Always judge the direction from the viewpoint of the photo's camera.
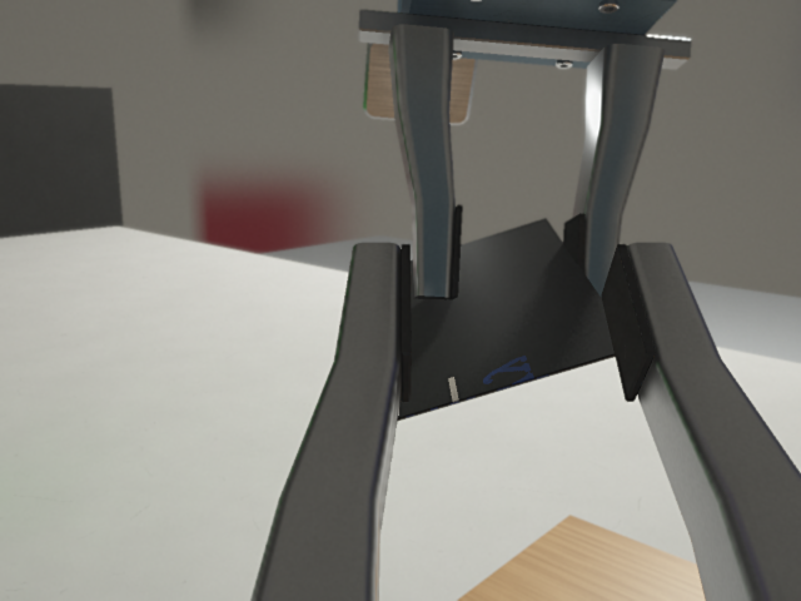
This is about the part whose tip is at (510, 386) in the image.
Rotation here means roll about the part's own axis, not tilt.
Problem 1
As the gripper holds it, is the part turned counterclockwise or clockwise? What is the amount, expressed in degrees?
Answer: Counterclockwise, 23°
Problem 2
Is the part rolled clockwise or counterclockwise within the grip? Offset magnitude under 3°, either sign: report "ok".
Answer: Counterclockwise
